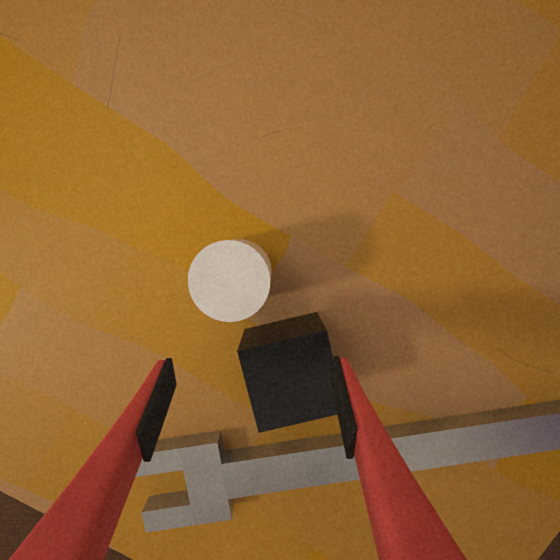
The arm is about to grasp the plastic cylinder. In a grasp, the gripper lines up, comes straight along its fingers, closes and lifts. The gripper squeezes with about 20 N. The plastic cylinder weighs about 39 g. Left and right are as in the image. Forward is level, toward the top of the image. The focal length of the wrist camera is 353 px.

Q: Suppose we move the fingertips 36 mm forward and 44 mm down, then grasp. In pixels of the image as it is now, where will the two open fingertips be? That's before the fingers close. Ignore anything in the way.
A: (196, 268) and (319, 267)

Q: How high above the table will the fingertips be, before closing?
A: 16 mm

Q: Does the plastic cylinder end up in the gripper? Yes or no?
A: Yes

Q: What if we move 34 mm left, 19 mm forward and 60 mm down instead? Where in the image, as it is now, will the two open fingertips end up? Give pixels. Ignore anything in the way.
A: (142, 297) and (254, 296)

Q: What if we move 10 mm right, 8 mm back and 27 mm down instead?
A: (213, 366) and (344, 365)

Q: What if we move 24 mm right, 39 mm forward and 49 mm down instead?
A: (245, 263) and (365, 262)

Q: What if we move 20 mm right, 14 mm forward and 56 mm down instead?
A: (238, 306) and (352, 305)
